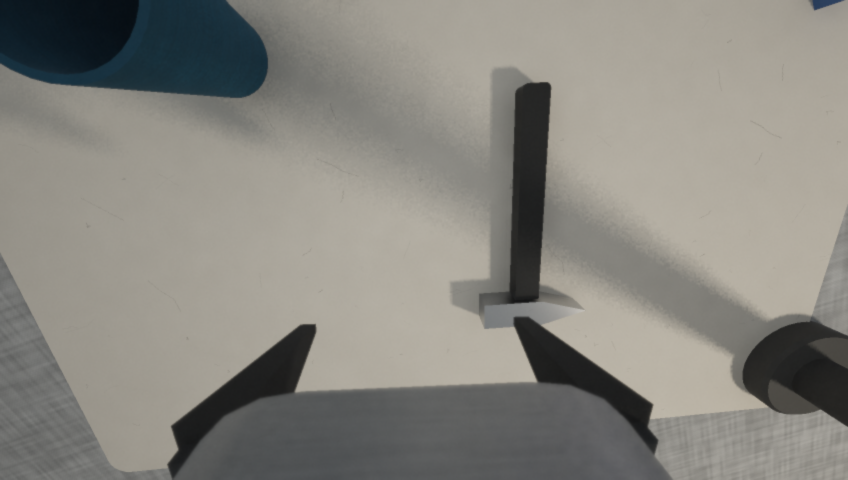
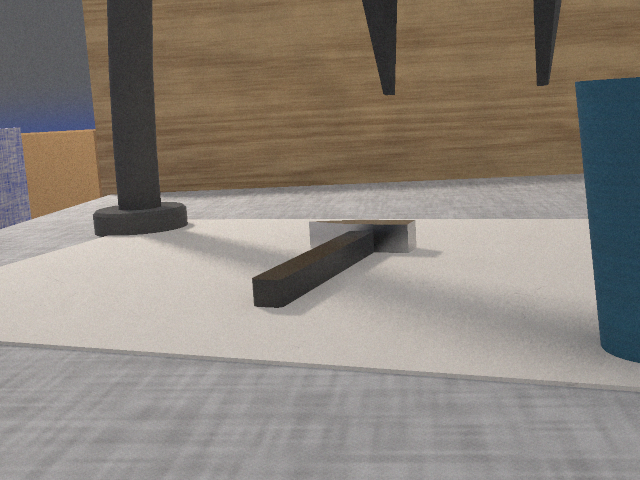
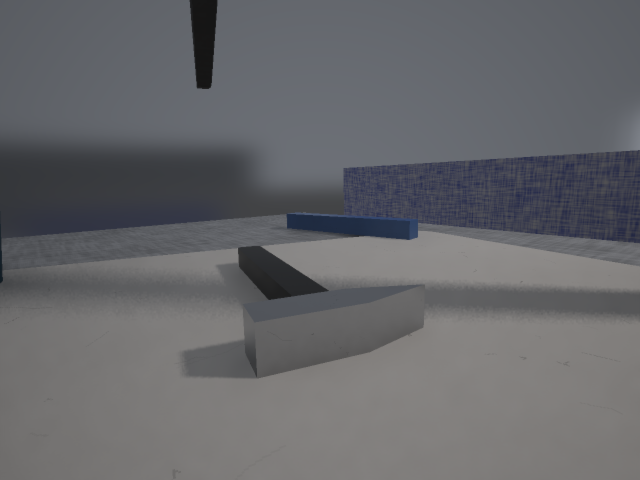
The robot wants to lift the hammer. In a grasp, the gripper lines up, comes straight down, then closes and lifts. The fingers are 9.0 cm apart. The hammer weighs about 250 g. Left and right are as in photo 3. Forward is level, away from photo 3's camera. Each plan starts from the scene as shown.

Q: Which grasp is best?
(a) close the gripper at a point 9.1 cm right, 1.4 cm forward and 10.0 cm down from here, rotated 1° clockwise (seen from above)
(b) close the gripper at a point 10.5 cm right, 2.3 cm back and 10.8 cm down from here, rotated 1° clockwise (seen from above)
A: (a)

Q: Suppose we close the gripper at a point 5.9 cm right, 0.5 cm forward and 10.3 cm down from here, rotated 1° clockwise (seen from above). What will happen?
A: It swings in the fingers, since they grip too far from its center of mass.

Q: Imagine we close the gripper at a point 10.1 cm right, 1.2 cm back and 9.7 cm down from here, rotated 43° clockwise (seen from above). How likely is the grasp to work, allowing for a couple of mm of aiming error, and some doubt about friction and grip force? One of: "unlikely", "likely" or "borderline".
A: borderline
